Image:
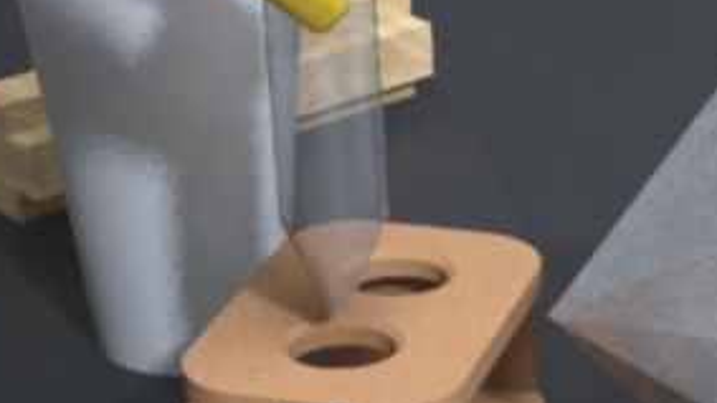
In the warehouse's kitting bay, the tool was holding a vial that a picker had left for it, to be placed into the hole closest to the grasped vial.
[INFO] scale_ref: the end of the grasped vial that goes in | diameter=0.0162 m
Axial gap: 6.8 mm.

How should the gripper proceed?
It's lined up and straight, so guide it straight in.
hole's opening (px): (342, 341)
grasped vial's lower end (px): (338, 302)
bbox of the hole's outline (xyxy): [287, 319, 396, 365]
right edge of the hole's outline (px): (396, 339)
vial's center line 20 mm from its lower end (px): (331, 181)
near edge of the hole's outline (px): (343, 365)
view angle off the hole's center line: 64°
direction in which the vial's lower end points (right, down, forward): [-0.04, 0.85, 0.52]
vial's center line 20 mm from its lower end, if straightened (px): (331, 181)
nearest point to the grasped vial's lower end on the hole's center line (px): (339, 302)
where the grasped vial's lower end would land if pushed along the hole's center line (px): (341, 342)
